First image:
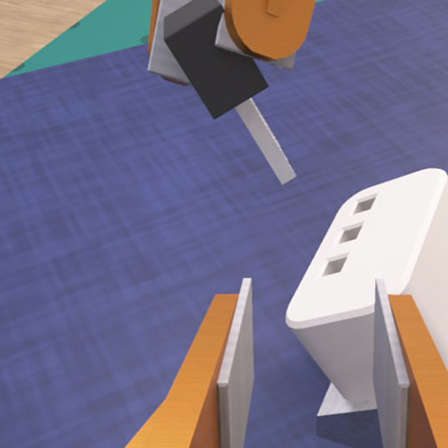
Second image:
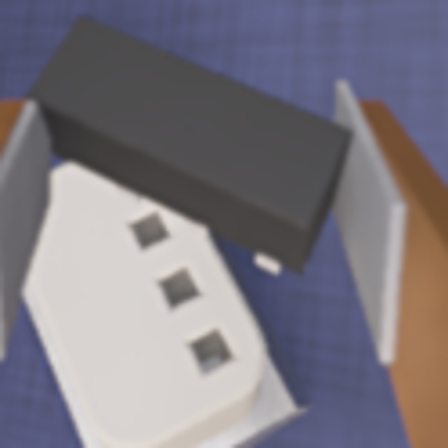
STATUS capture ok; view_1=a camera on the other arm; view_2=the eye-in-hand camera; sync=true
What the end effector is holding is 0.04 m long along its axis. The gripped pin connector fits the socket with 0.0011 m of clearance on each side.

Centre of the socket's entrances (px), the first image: (348, 233)
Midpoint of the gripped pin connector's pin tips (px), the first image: (280, 162)
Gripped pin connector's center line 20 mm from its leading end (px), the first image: (236, 90)
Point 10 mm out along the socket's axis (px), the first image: (327, 202)
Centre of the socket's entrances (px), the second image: (179, 286)
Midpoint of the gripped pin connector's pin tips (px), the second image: (201, 222)
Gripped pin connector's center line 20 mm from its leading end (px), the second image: (194, 174)
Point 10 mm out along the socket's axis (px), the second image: (177, 267)
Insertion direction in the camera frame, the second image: [0.03, 0.56, 0.83]
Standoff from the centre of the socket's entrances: 24.0 mm
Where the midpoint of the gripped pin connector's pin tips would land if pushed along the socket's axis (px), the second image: (202, 272)
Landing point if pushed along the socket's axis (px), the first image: (332, 238)
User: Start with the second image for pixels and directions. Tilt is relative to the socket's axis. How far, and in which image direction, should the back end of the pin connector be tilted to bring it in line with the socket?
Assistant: 2.2° to the right
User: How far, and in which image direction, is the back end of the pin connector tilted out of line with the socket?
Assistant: 2.2° to the left
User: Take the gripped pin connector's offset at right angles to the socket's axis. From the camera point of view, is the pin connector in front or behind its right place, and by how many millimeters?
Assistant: Behind, 2.2 mm
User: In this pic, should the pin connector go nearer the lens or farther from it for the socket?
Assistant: Nearer
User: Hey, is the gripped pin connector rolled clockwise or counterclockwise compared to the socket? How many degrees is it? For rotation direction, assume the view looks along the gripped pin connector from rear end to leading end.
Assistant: 35.5° counterclockwise
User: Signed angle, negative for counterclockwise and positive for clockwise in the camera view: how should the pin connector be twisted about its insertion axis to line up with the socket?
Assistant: 35.5°
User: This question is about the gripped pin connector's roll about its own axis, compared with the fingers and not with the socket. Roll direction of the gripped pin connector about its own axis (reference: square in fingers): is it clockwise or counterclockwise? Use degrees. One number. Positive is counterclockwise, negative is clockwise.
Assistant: -27.1
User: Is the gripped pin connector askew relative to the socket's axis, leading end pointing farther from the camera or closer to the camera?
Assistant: Farther
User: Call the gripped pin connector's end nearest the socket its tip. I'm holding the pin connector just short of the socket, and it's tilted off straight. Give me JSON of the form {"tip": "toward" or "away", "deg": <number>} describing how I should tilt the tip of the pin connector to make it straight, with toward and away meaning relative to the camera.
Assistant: {"tip": "toward", "deg": 2.4}
